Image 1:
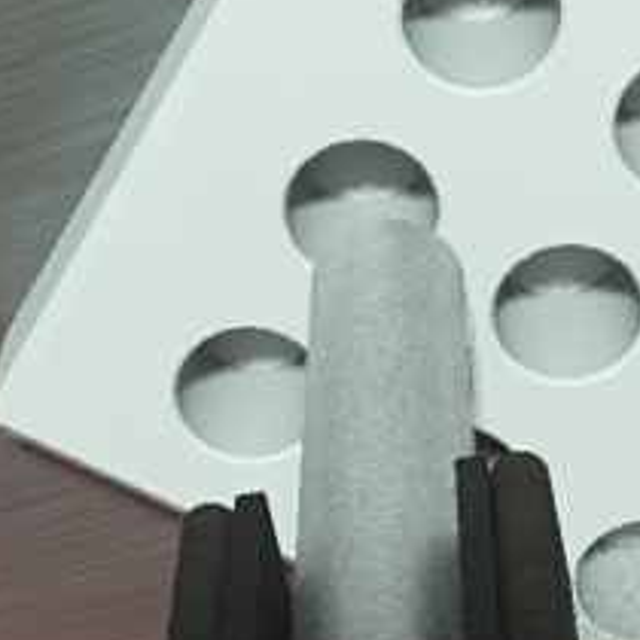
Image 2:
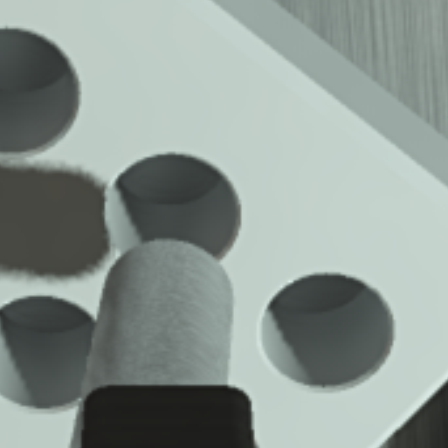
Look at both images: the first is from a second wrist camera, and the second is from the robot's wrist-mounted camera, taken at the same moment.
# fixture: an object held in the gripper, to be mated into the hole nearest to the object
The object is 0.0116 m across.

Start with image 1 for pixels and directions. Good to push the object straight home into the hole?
Not yet. Tilt the object's rear end 4° toward the viewer, pivoting on its tip. Shift the object 2 mm to the left. Then slide it straight in.
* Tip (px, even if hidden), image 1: (387, 279)
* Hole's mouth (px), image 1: (361, 213)
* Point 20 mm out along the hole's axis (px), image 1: (359, 338)
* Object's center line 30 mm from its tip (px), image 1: (387, 531)
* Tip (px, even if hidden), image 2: (168, 295)
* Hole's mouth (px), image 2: (170, 216)
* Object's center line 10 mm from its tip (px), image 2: (160, 350)
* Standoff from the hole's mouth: 11 mm
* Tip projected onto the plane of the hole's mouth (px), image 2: (168, 235)
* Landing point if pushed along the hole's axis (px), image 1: (387, 211)
